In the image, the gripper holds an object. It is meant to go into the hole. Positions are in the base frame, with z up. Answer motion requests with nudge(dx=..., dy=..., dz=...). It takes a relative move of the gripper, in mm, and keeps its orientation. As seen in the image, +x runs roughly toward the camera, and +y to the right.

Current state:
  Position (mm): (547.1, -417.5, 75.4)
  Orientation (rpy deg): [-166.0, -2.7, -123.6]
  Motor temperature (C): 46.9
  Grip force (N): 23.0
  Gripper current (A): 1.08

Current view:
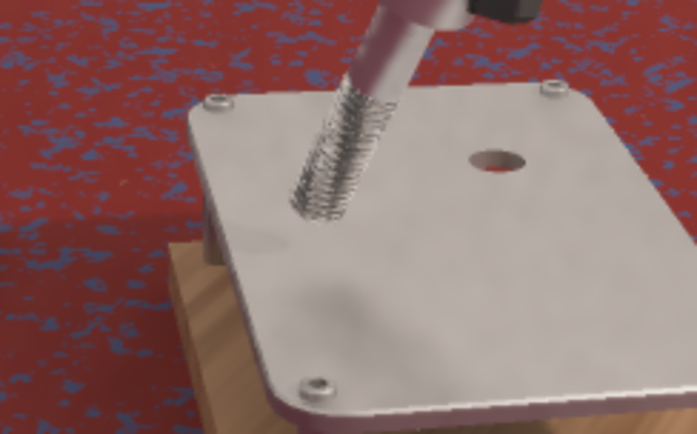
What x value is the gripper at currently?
547.1
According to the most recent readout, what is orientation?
[-166.0, -2.7, -123.6]
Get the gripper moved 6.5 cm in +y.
nudge(dx=0.0, dy=65.0, dz=0.0)
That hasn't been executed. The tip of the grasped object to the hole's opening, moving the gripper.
nudge(dx=-37.2, dy=24.3, dz=-7.7)
